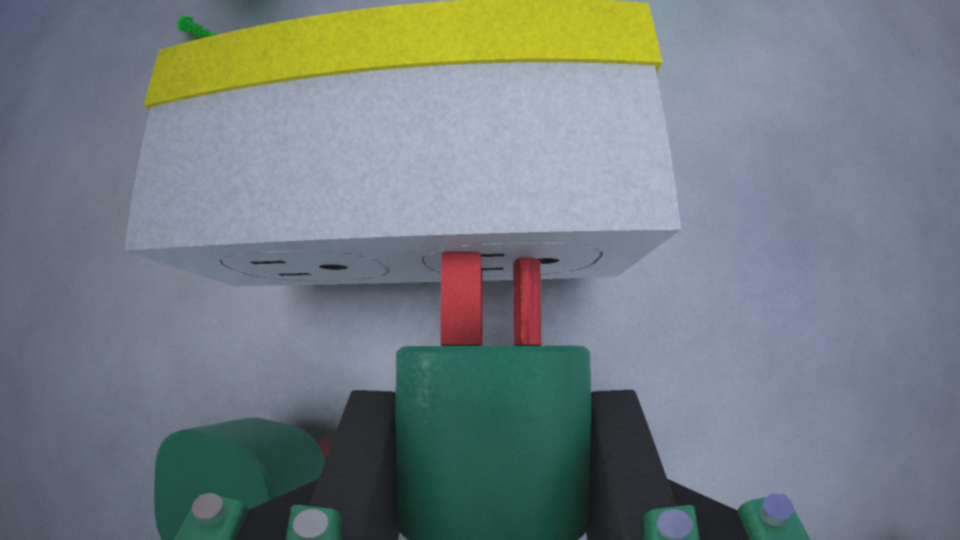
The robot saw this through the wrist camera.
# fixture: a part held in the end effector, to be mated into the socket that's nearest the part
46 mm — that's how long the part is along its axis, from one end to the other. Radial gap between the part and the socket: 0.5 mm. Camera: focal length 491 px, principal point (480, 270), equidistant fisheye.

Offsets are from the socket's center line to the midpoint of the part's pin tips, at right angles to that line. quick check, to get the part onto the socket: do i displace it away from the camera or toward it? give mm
away from the camera, 4 mm
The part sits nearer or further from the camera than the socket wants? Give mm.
Nearer, 4 mm.
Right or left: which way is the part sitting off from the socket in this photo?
left
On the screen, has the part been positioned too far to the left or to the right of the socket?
It has been positioned too far to the left.
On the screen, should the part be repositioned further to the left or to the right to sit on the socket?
It should be repositioned further to the right.
